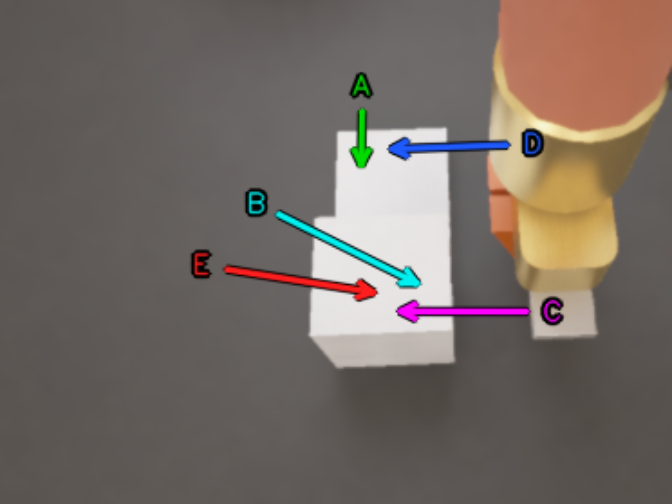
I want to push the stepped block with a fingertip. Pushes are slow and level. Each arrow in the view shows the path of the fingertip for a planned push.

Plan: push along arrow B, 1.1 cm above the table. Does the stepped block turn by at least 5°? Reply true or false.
true
